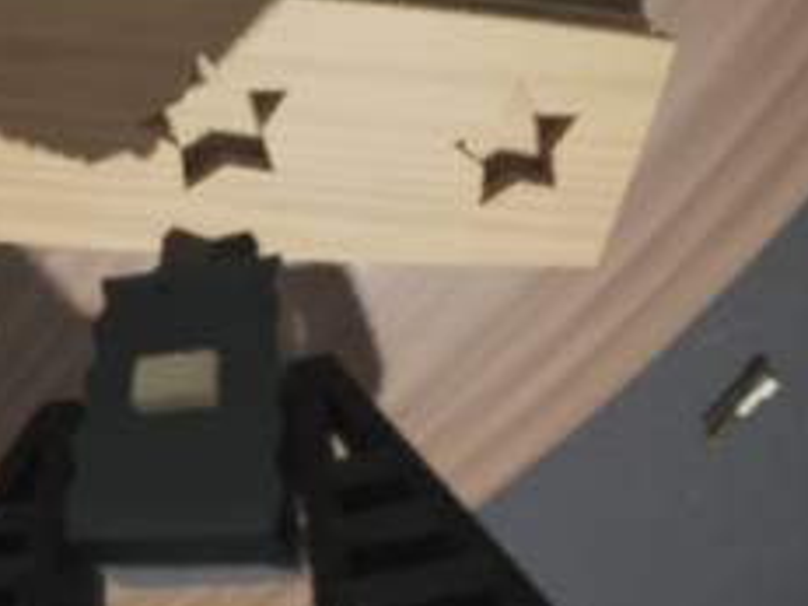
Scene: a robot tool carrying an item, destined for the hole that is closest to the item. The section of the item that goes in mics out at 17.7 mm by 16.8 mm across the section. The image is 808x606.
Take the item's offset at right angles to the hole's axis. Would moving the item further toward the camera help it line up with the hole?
Yes
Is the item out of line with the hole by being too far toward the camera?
No
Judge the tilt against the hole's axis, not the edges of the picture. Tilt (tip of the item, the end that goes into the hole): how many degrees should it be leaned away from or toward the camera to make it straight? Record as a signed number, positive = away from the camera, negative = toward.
11°
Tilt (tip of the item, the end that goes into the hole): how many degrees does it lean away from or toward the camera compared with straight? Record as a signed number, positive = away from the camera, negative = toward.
-11°
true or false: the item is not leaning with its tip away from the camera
true
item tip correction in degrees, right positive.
-7
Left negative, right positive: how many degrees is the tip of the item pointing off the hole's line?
7°
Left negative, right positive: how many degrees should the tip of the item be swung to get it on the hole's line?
-7°
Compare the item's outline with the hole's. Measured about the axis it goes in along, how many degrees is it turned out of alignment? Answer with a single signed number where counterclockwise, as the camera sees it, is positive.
+22 degrees
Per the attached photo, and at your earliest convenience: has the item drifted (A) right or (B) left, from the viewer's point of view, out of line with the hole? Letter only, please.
B
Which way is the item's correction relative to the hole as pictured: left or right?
Right
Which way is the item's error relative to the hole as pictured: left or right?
Left
